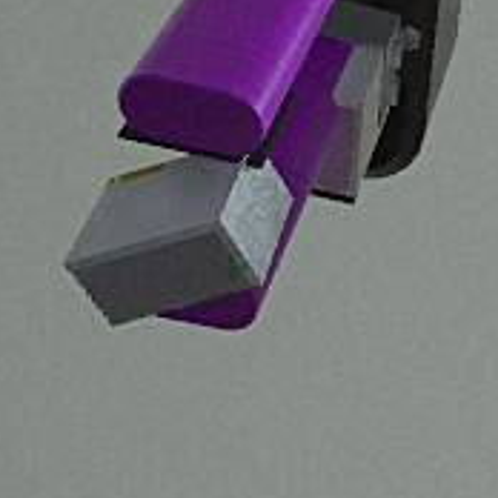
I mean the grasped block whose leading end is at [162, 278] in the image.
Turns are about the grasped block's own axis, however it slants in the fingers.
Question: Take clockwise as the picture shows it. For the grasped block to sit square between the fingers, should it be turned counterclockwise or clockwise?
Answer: clockwise
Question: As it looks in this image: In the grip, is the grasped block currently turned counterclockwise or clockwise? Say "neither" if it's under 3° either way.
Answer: counterclockwise
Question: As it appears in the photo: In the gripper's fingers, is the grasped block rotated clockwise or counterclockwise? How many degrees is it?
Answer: counterclockwise, 31.3°
